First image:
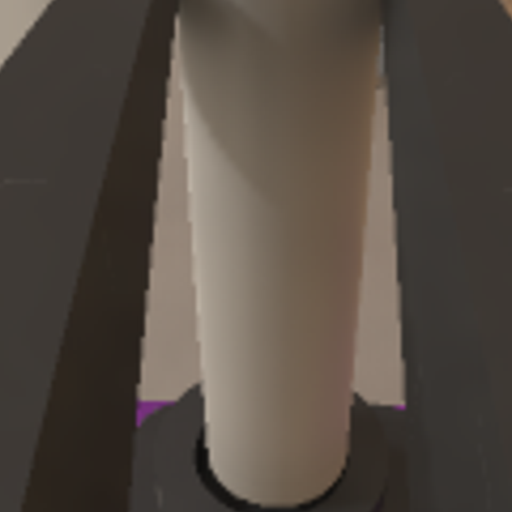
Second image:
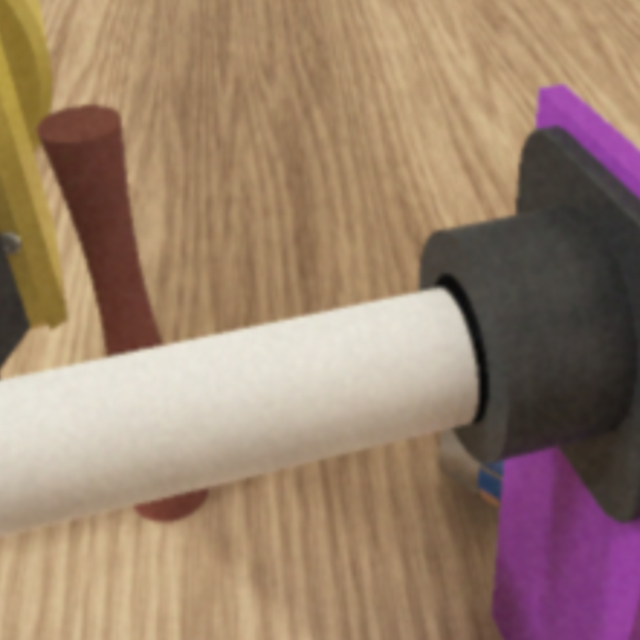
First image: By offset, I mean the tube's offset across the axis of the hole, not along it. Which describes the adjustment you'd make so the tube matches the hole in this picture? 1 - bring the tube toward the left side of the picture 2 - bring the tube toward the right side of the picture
1
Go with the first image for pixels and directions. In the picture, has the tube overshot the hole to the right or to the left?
It has overshot to the right.
